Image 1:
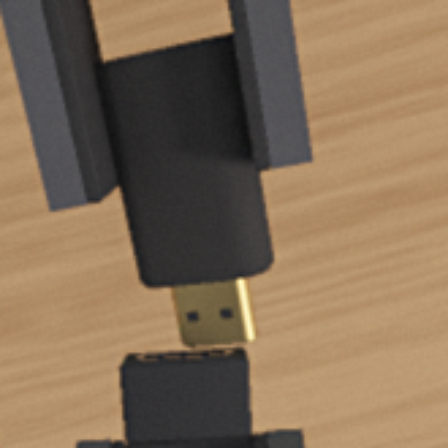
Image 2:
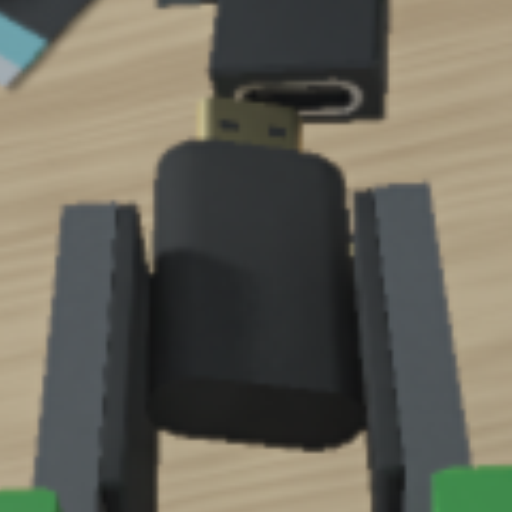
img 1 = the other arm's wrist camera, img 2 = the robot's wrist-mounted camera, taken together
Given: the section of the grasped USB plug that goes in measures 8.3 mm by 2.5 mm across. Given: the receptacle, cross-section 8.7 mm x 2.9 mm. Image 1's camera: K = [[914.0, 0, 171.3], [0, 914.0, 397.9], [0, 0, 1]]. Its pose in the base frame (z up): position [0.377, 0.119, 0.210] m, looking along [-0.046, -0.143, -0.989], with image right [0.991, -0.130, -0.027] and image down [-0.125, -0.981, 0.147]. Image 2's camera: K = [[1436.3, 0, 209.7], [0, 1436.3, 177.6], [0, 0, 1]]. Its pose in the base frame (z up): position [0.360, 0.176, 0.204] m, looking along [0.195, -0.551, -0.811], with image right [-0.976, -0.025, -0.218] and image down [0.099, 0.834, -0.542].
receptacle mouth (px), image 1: (184, 354)
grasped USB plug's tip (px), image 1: (219, 341)
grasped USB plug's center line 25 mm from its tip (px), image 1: (170, 90)
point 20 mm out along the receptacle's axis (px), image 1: (171, 155)
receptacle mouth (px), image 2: (297, 98)
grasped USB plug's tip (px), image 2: (248, 111)
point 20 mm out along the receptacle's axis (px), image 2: (278, 321)
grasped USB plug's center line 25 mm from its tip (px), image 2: (255, 367)
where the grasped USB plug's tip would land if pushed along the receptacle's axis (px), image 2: (250, 100)
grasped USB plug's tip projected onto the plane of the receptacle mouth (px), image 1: (220, 352)
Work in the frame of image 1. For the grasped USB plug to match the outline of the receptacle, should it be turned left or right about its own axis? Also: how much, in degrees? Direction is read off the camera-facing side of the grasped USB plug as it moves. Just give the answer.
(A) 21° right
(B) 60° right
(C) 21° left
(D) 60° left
A
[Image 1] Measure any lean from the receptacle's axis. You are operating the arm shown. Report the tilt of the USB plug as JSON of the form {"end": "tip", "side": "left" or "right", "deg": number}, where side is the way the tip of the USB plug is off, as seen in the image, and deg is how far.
{"end": "tip", "side": "right", "deg": 7}
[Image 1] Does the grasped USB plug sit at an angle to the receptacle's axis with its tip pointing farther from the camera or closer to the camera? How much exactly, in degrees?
farther, 8°
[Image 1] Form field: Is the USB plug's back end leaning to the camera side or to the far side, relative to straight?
The back end leans 8° to the camera side.
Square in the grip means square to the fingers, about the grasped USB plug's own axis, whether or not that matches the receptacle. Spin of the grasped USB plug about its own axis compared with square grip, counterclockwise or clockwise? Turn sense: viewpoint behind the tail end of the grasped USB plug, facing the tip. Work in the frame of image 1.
clockwise
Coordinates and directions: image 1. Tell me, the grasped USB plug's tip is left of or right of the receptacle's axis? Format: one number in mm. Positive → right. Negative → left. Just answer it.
3.7
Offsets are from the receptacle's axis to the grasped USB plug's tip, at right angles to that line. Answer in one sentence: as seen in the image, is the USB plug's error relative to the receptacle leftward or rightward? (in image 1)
Its error is rightward.
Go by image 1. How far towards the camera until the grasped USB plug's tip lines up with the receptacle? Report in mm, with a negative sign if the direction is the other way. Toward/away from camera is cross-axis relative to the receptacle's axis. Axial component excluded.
-0.1
